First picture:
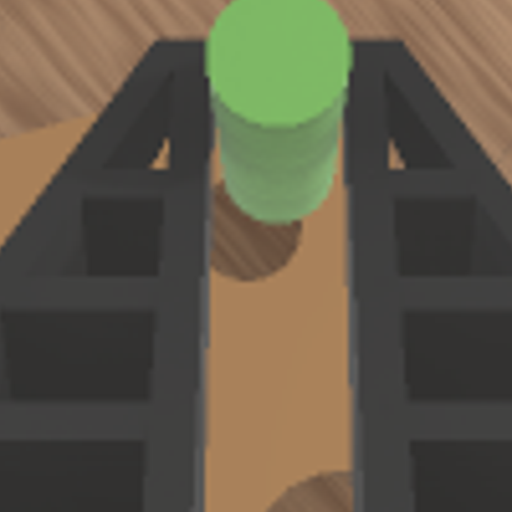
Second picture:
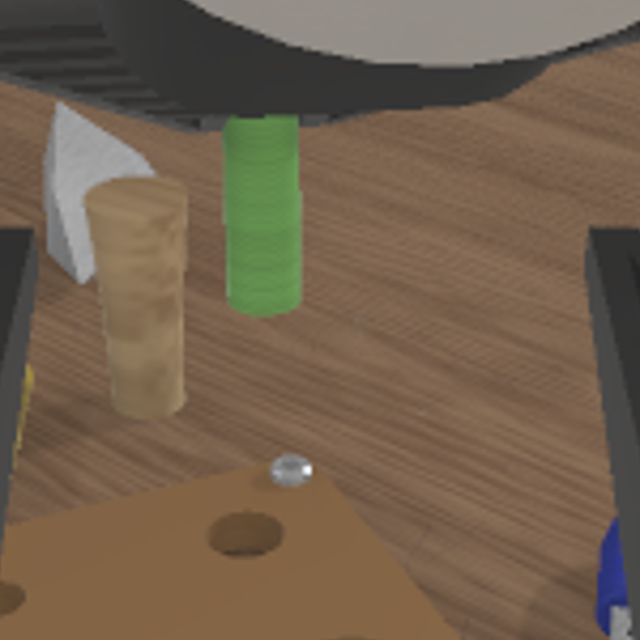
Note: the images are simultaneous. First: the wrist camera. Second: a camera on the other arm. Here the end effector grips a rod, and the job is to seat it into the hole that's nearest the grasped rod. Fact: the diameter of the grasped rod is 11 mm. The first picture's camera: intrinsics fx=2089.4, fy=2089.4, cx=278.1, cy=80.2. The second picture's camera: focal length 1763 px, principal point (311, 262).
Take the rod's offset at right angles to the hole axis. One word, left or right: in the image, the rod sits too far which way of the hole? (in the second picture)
right
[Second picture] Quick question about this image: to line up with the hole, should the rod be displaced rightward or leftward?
It should be displaced leftward.
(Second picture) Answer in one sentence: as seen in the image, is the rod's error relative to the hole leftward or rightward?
Its error is rightward.
